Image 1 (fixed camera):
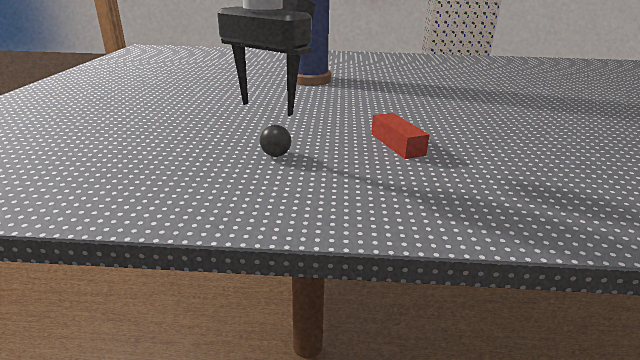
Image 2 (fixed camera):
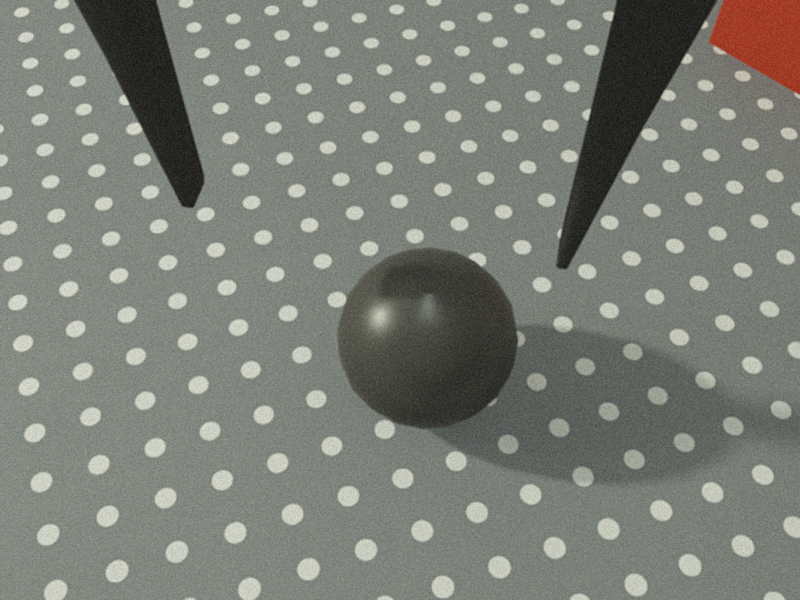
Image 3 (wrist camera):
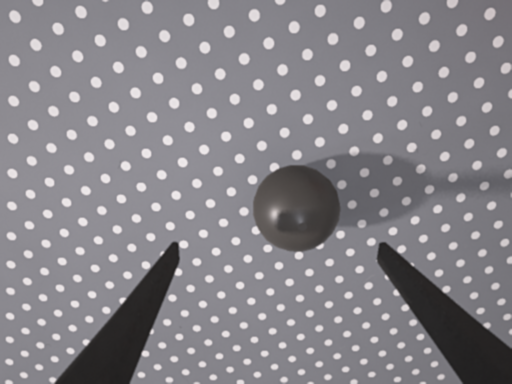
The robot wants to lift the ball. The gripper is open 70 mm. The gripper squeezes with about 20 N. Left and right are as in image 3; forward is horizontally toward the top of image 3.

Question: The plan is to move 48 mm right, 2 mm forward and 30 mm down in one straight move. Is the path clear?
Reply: No.

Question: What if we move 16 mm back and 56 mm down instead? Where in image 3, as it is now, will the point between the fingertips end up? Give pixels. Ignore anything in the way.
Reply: [269, 225]

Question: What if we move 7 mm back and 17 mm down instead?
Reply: [275, 244]

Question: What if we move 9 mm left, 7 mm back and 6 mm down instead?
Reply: [252, 259]

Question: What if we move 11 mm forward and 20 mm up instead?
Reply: [285, 253]

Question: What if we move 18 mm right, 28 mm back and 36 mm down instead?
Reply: [308, 265]

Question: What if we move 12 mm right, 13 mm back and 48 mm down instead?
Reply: [294, 226]
